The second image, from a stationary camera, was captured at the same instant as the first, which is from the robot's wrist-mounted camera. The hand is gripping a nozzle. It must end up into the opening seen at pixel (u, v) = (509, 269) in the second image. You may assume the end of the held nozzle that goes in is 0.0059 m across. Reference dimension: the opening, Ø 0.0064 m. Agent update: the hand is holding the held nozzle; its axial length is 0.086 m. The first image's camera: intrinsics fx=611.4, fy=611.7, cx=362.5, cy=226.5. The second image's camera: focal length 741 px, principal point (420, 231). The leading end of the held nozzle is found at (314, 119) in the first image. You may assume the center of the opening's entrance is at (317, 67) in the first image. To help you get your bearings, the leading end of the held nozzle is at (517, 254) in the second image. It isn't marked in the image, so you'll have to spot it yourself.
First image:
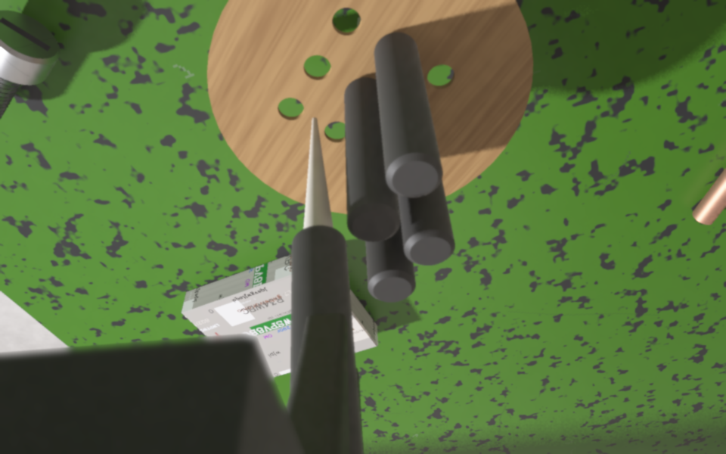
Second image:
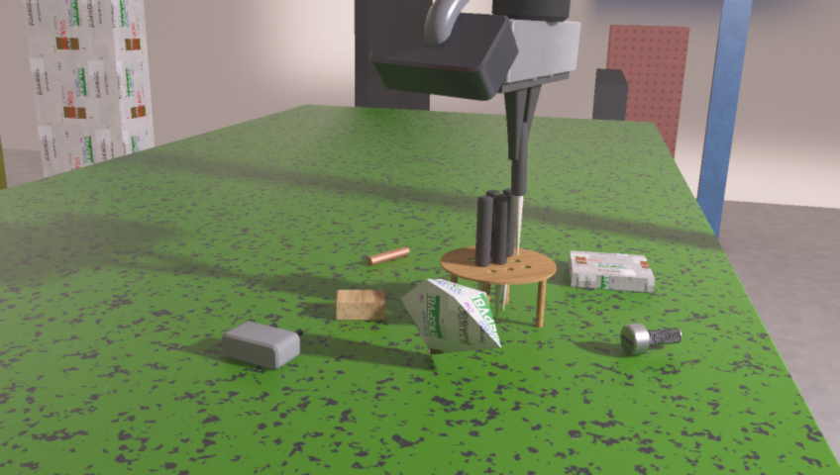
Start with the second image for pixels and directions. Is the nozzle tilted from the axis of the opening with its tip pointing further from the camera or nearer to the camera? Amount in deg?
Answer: 1 degree nearer
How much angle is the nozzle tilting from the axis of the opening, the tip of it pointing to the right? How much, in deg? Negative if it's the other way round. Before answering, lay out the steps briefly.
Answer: Tip at (517, 254)
50 mm back along its center line: (518, 179)
If it were straight, that would be at (522, 179)
The difference has a component of 3.2 px to the left
At about 1.59 px/mm, that's 3.2 / 1.59 = 2.0 mm
Its tail end leans asin(2.0 / 50) = 2° that way, so its tip points to the right
Answer: 2
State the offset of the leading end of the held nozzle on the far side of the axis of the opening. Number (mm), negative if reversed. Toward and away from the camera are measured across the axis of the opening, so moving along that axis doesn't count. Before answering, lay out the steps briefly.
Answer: The second image: tip at (517, 254), opening at (509, 269)
The first image: tip at (314, 119), opening at (317, 67)
Let g be the gap along the axis, d the offset away from the second image's camera, and s the offset to the right in the second image
s ≈ 4.6 mm
In the second image it looks 9.9 mm out along the axis: 0.95 g + 0.32 d = 9.9
In the first image it looks 11.6 mm out along the axis: 0.48 g + 0.75 d + 0.45 s = 11.6
Solving: g = 7.8 mm, d = 7.7 mm
Answer: 7.7
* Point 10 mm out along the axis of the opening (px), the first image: (316, 90)
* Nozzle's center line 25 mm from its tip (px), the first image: (317, 188)
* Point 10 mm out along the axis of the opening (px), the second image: (510, 254)
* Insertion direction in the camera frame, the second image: [-0.02, 0.96, 0.28]
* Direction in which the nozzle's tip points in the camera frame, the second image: [0.01, 0.97, 0.26]
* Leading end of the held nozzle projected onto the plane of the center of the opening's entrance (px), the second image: (516, 265)
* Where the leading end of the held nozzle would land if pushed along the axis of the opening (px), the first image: (315, 101)
